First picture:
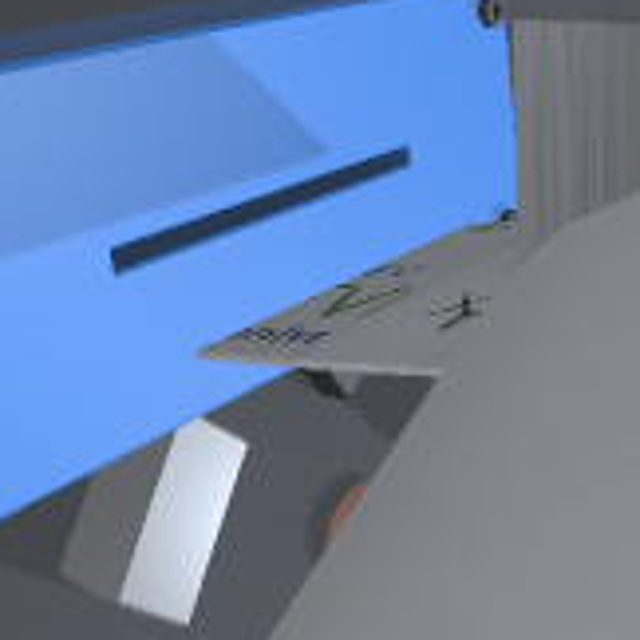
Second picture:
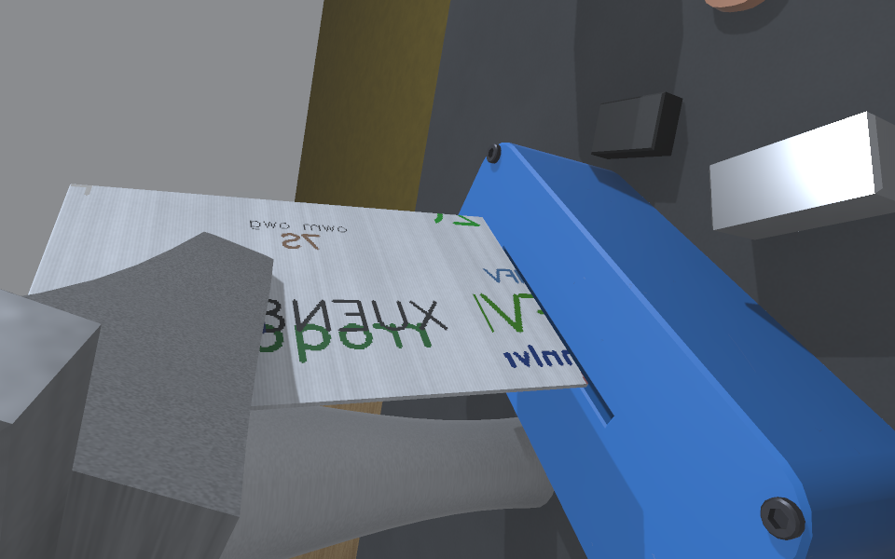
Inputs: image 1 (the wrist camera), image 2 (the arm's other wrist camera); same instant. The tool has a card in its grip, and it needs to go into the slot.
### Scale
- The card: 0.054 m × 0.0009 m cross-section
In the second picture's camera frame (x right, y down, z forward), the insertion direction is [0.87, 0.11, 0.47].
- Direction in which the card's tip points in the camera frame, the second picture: [0.91, 0.02, 0.41]
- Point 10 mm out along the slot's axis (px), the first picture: [333, 208]
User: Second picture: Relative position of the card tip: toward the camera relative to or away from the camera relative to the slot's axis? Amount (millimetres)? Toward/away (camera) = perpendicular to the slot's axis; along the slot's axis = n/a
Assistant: Toward, 6.2 mm
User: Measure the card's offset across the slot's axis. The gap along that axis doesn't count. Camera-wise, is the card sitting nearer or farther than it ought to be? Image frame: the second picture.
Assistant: nearer
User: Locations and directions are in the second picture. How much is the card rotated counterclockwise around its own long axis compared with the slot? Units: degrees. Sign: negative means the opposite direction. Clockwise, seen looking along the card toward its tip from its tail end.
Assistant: 0
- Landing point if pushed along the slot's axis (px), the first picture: [286, 273]
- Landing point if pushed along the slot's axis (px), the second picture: [567, 293]
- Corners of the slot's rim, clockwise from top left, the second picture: [503, 247], [612, 416], [605, 424], [499, 255]
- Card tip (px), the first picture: [349, 283]
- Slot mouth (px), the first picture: [278, 202]
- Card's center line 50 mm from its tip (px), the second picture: [284, 283]
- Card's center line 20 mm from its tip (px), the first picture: [473, 283]
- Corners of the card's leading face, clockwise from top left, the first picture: [203, 347], [464, 225], [465, 231], [205, 354]
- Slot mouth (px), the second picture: [546, 323]
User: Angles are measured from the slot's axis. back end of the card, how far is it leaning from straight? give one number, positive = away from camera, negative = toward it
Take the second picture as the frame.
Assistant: +4°
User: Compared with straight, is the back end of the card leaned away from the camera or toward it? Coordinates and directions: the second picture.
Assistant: Away from the camera
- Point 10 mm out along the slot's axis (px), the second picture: [511, 320]
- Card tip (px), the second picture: [526, 288]
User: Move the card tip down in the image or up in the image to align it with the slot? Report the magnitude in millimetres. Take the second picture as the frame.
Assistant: Down, 7.3 mm
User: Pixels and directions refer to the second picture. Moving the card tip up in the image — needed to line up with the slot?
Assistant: No
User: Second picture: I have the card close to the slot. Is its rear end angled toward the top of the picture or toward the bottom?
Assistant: Bottom
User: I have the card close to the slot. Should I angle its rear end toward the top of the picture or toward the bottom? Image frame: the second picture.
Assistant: Top
